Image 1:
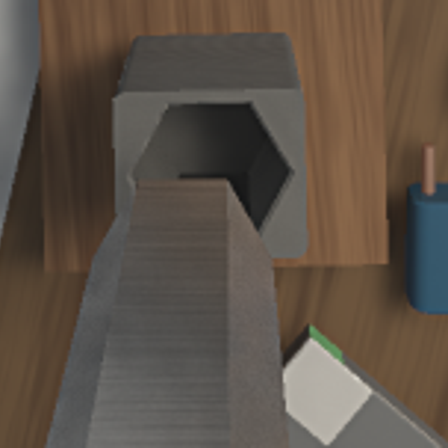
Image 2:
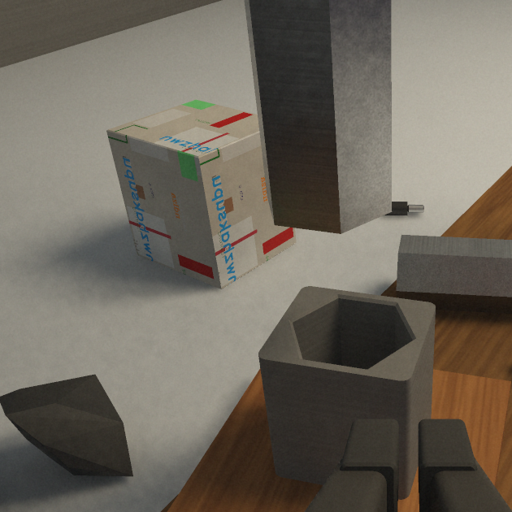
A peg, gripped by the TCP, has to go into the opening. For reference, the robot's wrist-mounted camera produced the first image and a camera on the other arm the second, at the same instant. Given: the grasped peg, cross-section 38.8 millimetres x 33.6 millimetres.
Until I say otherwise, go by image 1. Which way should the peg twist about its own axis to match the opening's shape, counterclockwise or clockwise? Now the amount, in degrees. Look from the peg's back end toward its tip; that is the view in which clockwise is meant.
1° counterclockwise
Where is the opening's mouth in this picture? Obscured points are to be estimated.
(210, 175)
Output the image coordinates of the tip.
(182, 258)
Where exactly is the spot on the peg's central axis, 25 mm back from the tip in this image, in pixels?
(177, 320)
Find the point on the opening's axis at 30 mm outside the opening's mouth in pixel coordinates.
(208, 228)
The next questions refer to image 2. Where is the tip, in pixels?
(328, 203)
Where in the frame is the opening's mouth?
(351, 328)
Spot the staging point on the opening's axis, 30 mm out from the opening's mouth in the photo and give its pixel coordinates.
(347, 249)
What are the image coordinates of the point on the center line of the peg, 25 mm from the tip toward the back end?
(323, 120)
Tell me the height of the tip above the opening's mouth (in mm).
44.4
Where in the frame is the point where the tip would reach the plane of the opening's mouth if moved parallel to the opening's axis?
(335, 326)
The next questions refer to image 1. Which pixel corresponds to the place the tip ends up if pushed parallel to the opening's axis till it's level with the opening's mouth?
(189, 175)
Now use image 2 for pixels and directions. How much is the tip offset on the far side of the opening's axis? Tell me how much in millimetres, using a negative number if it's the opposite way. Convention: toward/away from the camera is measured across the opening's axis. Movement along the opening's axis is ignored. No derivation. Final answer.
2.0
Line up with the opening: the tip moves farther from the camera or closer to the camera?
closer
